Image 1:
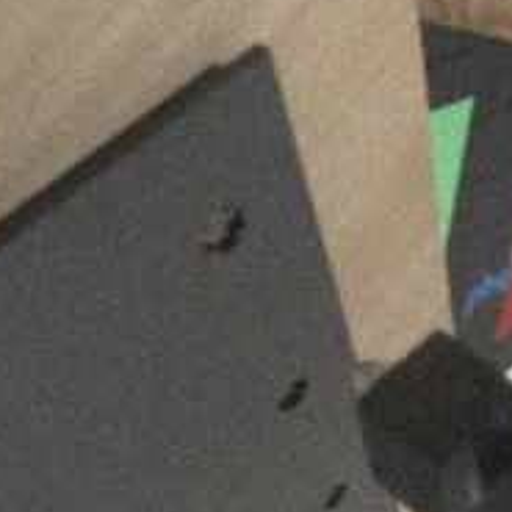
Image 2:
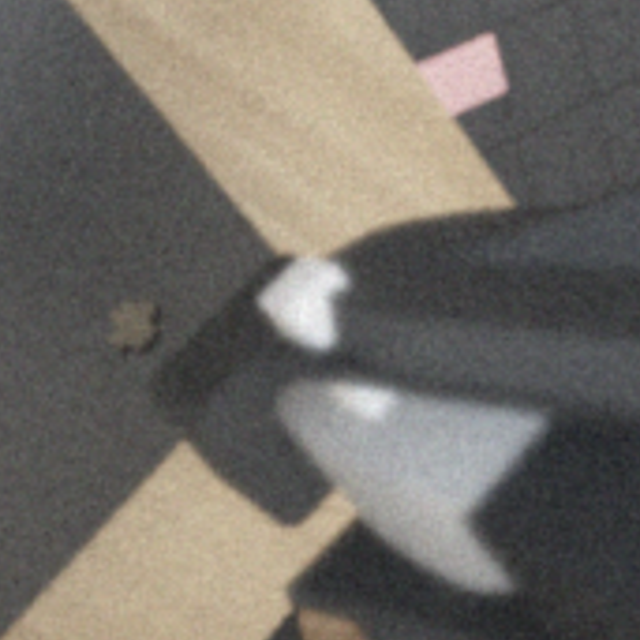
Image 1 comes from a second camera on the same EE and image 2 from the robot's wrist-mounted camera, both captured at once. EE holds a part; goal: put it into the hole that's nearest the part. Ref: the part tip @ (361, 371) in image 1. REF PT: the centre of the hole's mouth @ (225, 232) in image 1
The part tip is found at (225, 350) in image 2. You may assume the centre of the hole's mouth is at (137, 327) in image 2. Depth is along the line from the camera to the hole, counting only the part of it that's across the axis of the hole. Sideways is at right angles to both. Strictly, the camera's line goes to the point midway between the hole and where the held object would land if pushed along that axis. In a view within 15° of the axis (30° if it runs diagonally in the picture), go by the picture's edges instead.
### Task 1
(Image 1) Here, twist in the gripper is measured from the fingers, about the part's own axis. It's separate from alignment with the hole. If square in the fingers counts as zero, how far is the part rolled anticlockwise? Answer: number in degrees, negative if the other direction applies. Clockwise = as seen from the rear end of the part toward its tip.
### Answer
30

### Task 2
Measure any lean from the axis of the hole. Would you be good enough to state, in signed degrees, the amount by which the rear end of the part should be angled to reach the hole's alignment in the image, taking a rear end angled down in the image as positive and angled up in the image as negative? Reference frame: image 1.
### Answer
-4°

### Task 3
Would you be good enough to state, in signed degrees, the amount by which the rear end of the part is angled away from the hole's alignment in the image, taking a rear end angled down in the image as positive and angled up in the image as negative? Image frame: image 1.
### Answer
+4°

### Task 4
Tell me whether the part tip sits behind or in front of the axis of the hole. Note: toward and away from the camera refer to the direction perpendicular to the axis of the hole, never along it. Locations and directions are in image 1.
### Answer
In front

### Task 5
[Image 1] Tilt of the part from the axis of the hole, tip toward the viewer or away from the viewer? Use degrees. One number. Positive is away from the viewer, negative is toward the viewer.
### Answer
2
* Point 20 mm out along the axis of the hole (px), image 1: (348, 308)
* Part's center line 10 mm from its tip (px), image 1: (432, 427)
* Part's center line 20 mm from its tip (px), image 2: (344, 408)
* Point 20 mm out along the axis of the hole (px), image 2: (219, 379)
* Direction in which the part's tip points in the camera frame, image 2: [-0.37, 0.00, 0.93]
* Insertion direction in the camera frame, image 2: [-0.41, -0.07, 0.91]
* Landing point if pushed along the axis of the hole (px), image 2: (111, 285)
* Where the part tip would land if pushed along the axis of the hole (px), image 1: (188, 255)
